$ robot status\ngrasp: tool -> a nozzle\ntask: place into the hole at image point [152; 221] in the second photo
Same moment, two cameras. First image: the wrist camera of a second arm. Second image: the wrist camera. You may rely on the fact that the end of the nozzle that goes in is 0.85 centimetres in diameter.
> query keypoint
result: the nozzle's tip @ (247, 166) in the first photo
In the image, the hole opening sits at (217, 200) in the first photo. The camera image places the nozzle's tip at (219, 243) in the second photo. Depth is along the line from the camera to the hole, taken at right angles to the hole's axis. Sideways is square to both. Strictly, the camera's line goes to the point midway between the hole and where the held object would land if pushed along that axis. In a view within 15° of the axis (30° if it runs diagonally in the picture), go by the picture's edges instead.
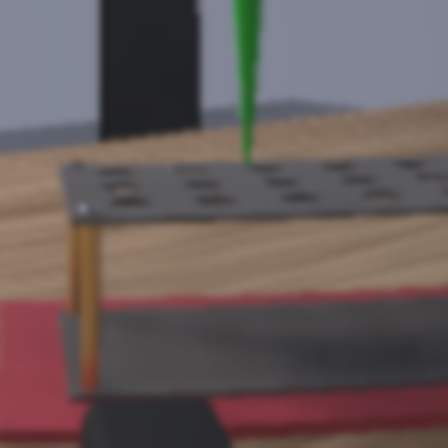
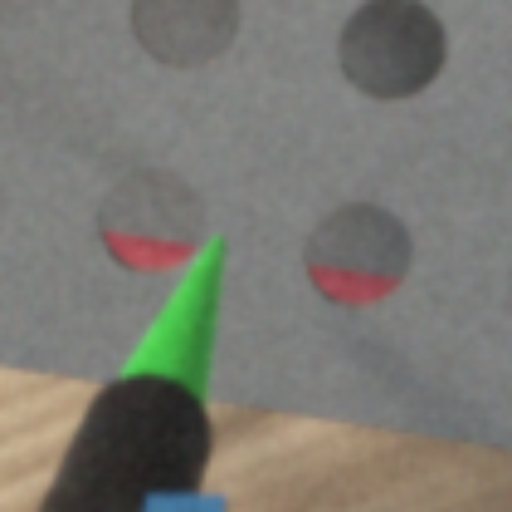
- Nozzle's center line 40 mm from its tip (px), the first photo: (247, 13)
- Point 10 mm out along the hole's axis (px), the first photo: (218, 162)
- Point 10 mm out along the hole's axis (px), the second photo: (136, 253)
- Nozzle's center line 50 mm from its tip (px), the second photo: (139, 456)
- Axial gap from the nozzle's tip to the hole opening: 8.5 mm
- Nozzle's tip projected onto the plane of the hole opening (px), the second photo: (229, 217)
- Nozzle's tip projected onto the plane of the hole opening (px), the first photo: (246, 198)

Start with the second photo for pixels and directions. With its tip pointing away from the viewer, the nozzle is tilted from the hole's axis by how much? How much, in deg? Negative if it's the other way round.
2

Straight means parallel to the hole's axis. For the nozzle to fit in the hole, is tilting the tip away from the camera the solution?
No

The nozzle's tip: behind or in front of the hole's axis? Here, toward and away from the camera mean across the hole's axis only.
In front

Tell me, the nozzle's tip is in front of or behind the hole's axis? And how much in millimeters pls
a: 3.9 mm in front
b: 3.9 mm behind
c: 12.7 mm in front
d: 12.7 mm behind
a
